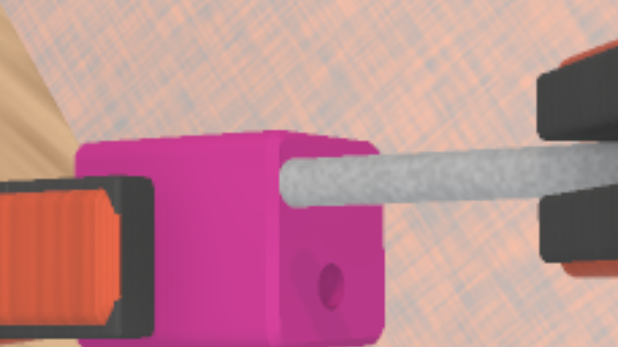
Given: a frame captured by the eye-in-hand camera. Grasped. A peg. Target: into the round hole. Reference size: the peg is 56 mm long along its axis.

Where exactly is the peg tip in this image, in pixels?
(293, 183)
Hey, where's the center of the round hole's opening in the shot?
(331, 286)
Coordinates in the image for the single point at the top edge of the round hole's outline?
(331, 263)
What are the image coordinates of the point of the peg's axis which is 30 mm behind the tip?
(535, 172)
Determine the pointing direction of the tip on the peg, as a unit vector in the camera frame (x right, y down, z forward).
[-0.89, 0.02, 0.45]
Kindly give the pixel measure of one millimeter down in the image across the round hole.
8.5
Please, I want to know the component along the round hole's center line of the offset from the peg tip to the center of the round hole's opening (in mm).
4.1 mm
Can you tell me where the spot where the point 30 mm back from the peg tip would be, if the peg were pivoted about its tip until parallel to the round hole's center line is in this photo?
(537, 171)
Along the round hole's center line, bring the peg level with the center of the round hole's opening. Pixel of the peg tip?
(263, 184)
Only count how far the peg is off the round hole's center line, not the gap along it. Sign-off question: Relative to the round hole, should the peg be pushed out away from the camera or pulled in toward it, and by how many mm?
Out away from the camera, 12.6 mm
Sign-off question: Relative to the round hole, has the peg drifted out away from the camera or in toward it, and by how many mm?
In toward the camera, 12.6 mm
